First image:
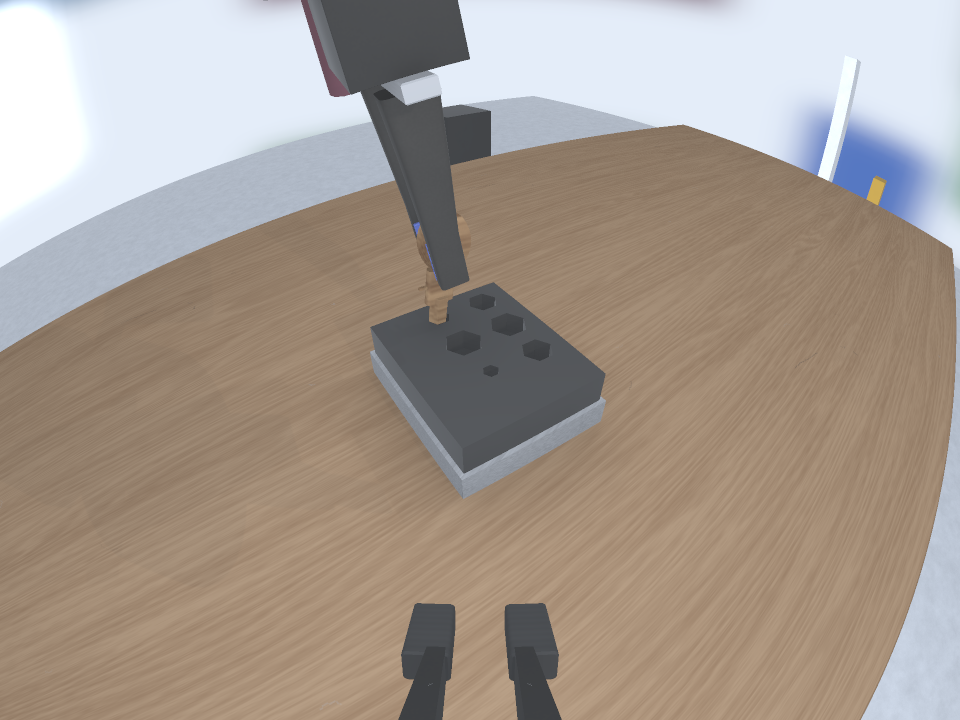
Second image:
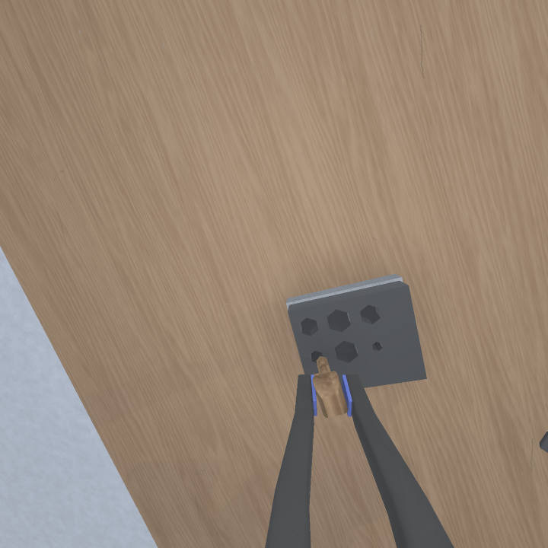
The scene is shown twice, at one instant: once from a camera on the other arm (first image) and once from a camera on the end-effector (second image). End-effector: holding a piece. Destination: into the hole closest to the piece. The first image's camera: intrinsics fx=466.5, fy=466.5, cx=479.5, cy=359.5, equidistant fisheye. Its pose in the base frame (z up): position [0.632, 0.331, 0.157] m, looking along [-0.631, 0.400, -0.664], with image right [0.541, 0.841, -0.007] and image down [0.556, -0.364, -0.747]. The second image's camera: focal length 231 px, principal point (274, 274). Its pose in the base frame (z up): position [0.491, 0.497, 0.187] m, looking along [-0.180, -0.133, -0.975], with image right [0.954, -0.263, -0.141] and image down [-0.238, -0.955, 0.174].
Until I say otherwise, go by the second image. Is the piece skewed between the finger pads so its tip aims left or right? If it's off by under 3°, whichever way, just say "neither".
neither

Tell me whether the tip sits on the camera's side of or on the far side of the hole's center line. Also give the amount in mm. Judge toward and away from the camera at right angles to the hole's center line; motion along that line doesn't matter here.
Far side, 2.3 mm

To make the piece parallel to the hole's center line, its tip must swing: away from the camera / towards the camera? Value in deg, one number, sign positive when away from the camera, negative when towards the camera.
-7

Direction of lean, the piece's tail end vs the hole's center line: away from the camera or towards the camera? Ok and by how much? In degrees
Towards, 7°

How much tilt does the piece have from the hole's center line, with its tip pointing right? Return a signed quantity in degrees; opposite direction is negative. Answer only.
-3

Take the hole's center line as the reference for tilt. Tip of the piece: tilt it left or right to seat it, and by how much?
Right by 3°
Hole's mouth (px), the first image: (439, 317)
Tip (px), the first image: (437, 318)
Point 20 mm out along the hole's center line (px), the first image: (436, 281)
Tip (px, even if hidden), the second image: (322, 361)
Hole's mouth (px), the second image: (316, 357)
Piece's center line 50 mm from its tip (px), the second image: (332, 404)
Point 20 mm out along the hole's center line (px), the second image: (317, 373)
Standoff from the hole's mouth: 2.6 mm
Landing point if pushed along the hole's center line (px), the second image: (322, 359)
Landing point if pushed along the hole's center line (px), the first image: (437, 323)

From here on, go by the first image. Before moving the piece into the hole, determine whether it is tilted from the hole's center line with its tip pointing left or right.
Left

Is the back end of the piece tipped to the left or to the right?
right
